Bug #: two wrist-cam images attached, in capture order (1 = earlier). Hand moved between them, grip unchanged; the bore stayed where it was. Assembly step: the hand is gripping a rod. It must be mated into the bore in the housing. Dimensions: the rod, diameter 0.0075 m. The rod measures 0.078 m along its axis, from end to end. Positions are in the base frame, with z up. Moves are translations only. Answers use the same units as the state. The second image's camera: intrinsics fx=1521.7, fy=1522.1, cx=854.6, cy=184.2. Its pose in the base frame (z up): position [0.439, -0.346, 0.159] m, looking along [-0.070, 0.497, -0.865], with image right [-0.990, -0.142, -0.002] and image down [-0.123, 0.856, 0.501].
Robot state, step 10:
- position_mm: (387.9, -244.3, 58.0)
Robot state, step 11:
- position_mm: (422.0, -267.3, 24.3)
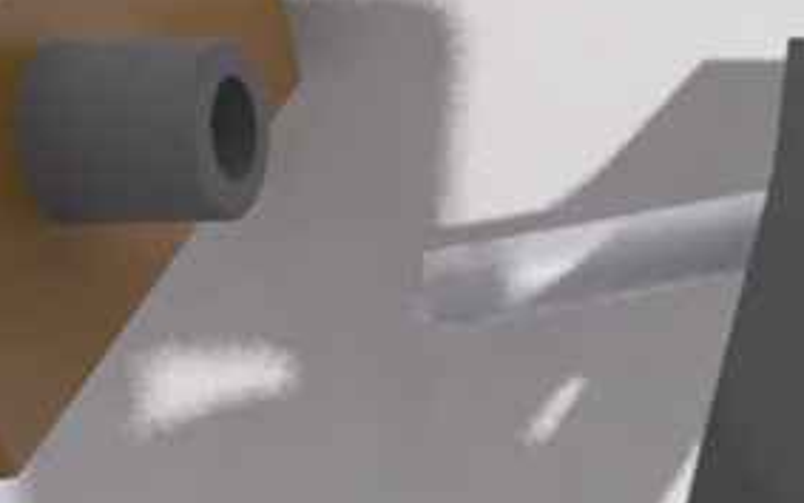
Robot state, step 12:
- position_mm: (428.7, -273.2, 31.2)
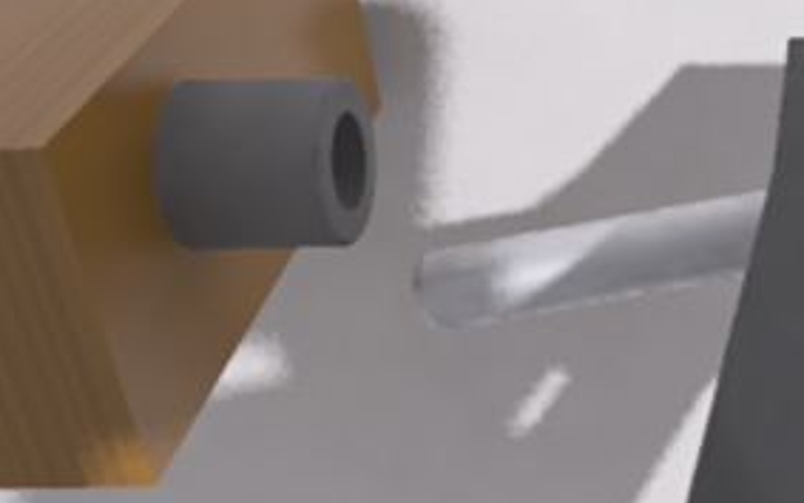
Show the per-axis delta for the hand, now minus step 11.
(6.7, -5.9, 6.9)
